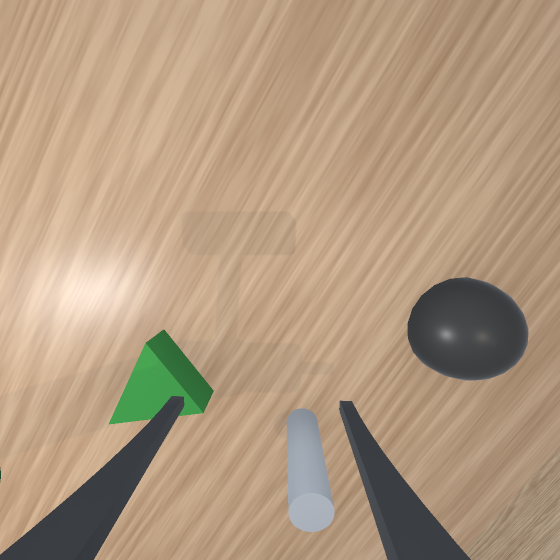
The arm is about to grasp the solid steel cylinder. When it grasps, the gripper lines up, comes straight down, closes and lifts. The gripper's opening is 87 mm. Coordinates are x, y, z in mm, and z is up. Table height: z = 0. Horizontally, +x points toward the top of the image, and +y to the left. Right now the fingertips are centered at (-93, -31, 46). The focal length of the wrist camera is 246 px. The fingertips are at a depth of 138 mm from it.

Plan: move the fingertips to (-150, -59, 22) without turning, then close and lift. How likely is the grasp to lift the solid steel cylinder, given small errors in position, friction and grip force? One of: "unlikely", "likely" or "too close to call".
too close to call
